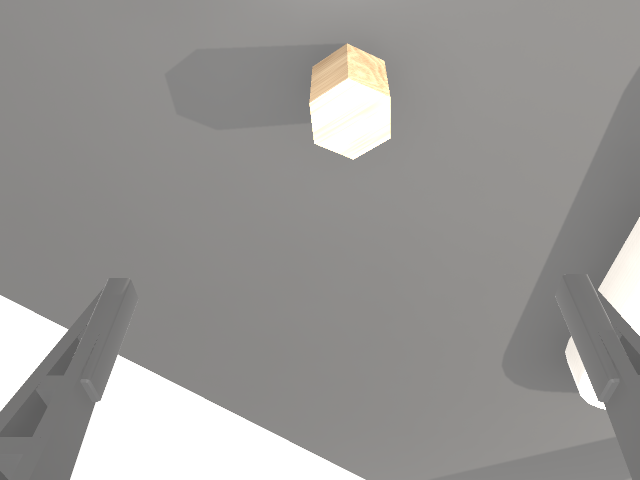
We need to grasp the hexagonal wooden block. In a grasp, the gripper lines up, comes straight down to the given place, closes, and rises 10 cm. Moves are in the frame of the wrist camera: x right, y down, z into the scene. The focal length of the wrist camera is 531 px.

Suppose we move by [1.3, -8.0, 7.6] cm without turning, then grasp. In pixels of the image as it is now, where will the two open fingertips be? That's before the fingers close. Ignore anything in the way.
[232, 70] and [503, 63]

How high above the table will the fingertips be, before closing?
1.5 cm

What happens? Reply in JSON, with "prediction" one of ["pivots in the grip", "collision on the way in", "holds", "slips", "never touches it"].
{"prediction": "slips"}
